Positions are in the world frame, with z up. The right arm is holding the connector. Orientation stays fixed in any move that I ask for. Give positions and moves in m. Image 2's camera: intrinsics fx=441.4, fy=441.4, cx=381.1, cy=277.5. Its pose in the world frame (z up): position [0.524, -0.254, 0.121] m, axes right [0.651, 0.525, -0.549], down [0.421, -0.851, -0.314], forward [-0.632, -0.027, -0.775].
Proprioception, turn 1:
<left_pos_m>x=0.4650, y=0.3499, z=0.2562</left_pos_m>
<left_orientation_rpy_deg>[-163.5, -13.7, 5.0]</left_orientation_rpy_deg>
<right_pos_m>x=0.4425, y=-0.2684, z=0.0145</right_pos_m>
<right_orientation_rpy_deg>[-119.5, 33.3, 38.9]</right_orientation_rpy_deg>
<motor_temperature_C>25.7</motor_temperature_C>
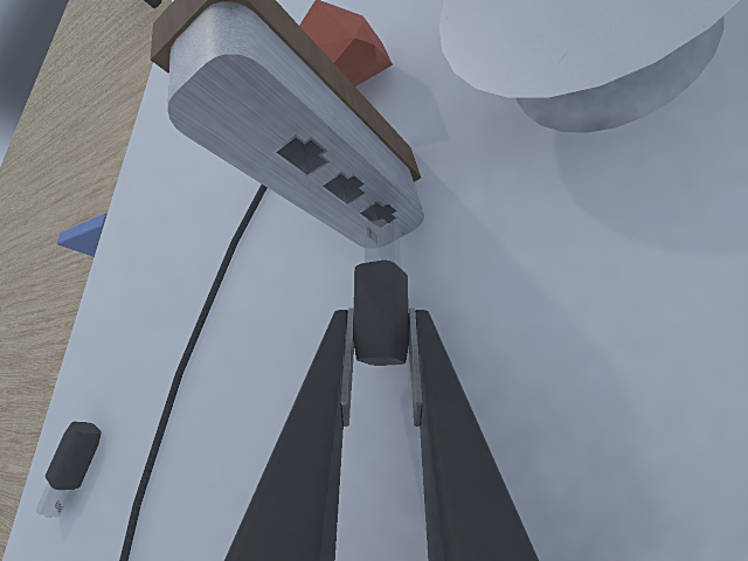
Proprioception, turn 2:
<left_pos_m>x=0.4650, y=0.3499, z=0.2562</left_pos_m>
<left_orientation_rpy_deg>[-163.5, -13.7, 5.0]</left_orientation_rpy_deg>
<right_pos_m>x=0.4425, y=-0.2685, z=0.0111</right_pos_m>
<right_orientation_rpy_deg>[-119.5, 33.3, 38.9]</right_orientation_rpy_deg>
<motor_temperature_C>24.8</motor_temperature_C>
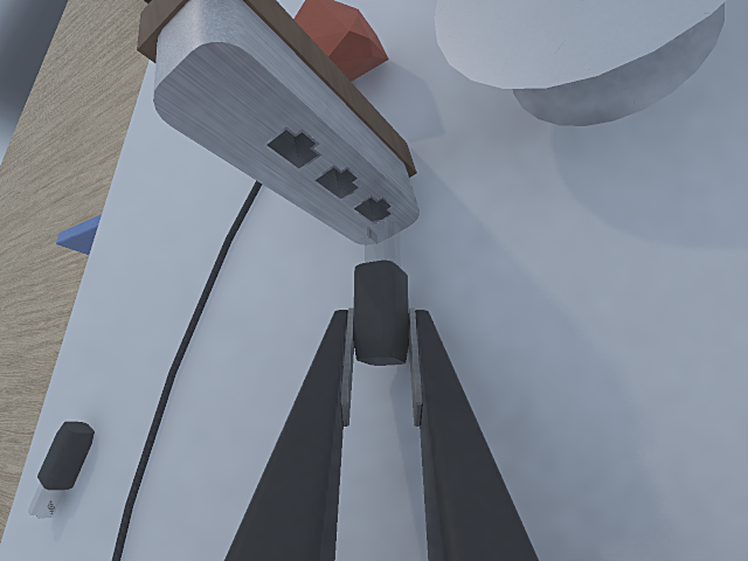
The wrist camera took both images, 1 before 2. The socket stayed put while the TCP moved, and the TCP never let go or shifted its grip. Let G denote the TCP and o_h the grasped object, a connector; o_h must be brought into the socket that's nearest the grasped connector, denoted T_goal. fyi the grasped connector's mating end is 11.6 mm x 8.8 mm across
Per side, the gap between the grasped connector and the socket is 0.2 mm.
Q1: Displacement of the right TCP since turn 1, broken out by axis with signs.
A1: x=0.0000, y=-0.0001, z=-0.0034
